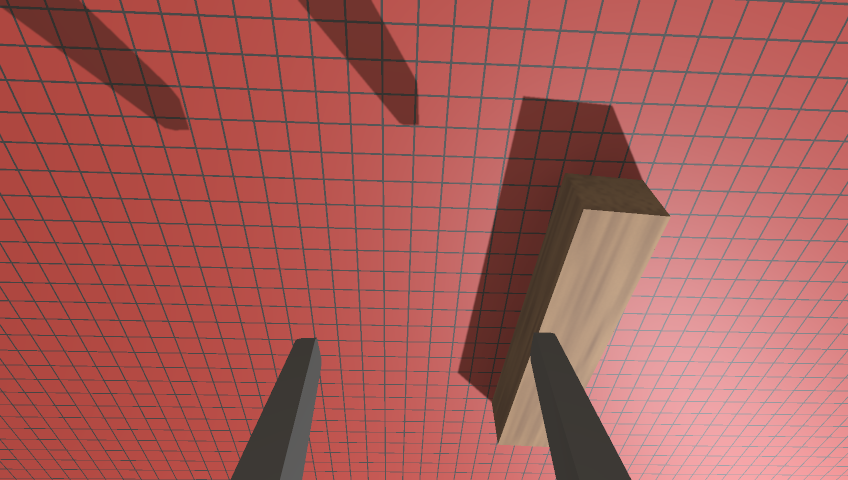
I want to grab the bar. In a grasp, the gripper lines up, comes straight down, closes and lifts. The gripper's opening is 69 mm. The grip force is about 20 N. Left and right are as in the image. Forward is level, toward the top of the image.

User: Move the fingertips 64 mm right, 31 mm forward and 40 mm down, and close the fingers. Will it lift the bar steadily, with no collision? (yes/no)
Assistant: yes

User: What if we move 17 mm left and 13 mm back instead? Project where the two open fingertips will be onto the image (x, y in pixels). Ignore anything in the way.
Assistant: (273, 375) and (475, 370)

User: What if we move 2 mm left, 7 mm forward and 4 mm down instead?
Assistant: (313, 324) and (527, 319)

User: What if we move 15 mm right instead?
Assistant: (366, 347) and (578, 342)

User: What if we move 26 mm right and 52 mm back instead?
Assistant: (402, 436) and (580, 432)

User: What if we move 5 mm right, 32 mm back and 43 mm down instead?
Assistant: (356, 321) and (514, 317)

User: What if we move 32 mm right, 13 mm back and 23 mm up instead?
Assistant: (419, 433) and (646, 428)

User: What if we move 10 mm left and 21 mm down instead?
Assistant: (300, 304) and (492, 299)
